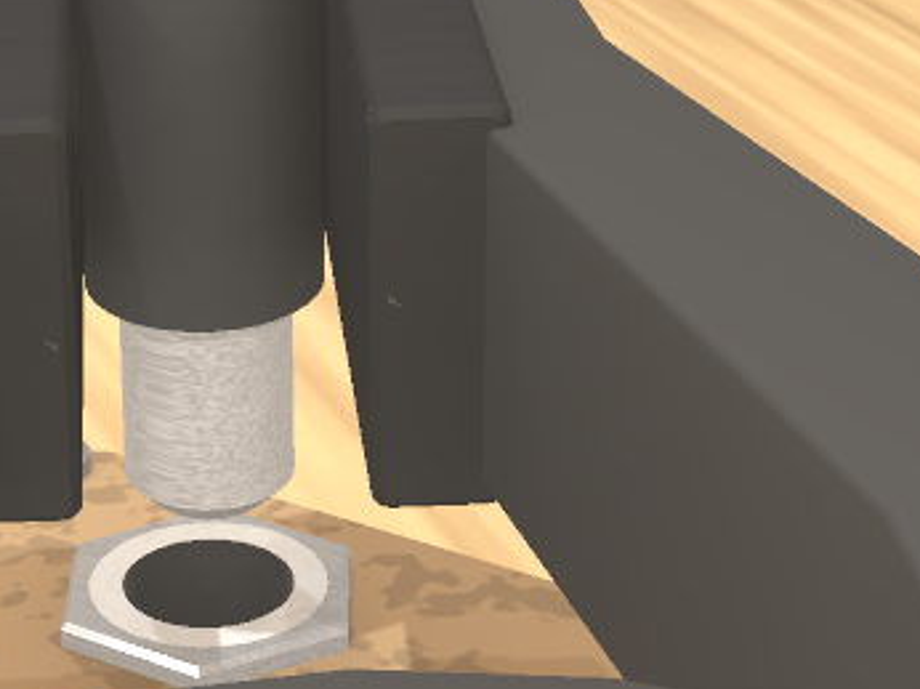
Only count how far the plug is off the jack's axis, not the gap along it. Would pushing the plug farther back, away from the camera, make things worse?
No
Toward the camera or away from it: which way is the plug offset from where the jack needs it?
Toward
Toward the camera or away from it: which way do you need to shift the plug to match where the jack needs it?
Away
